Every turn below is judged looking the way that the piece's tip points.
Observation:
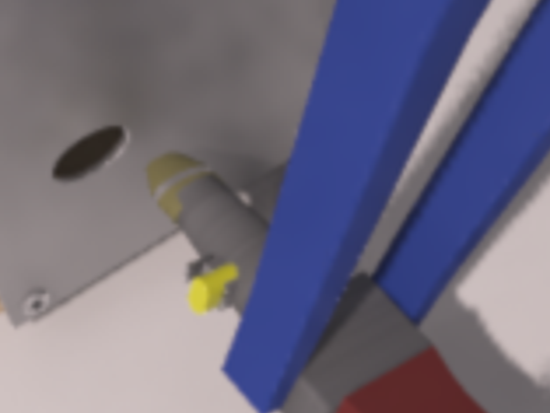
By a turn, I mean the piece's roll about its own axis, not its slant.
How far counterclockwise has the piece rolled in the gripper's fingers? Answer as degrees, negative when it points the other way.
+6.1

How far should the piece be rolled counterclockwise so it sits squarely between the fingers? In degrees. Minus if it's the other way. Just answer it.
-6.1
